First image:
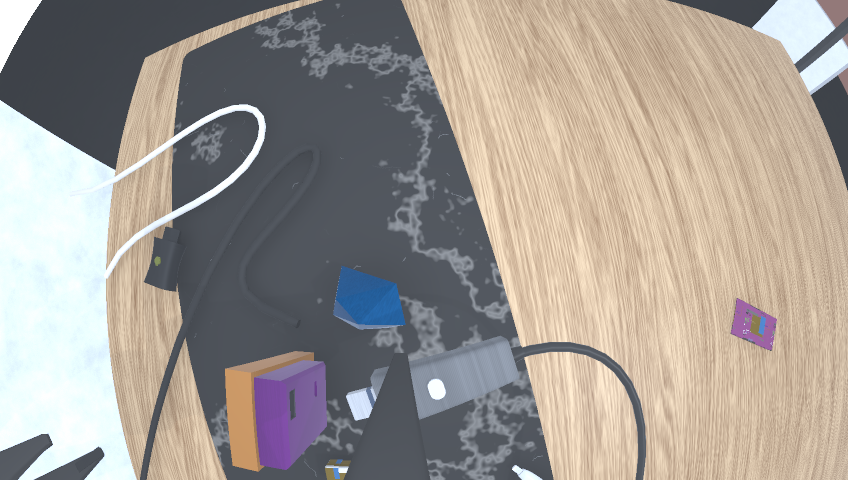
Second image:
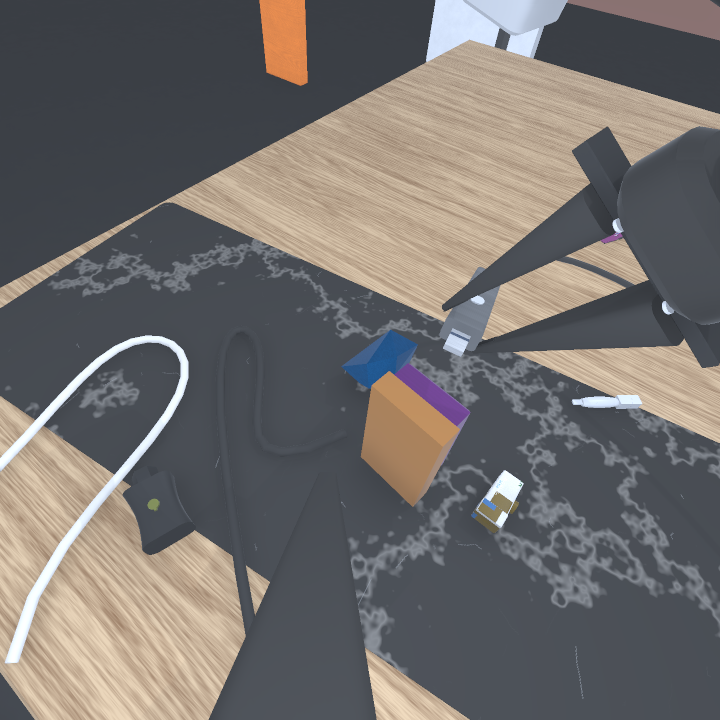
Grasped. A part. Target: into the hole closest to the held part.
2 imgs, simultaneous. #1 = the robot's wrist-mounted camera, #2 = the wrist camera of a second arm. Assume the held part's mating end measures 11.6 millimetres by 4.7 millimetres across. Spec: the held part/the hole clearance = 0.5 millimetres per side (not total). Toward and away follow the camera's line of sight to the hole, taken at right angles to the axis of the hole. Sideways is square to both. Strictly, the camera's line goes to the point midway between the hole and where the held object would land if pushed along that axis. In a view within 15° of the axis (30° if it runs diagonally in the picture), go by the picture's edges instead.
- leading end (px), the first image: (351, 406)
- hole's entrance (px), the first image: (292, 404)
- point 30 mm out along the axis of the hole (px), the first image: (359, 410)
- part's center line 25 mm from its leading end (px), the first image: (408, 391)
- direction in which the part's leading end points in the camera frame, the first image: [-0.95, 0.30, -0.07]
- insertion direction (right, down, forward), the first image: [-1.00, 0.00, 0.00]
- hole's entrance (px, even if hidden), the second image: (424, 383)
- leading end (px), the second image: (452, 350)
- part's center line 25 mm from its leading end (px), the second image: (466, 322)
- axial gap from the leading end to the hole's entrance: 27.4 mm
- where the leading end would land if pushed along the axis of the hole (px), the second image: (422, 377)
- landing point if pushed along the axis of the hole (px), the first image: (289, 400)
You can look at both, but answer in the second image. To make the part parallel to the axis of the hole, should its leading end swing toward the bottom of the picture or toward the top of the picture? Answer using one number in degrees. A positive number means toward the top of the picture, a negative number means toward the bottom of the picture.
17.3
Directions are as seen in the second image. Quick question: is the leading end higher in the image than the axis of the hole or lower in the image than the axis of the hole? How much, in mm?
3.4 mm higher
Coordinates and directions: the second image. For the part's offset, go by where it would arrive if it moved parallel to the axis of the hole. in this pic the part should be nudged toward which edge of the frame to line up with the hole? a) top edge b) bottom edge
b
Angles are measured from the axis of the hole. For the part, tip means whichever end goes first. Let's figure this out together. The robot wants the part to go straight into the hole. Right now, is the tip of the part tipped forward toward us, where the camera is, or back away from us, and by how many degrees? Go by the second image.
Forward toward us, 5.5 degrees.
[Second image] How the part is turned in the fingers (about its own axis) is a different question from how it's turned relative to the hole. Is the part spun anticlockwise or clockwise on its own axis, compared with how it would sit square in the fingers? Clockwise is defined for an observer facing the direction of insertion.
clockwise
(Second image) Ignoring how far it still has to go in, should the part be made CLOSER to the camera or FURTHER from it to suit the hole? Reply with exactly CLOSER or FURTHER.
FURTHER
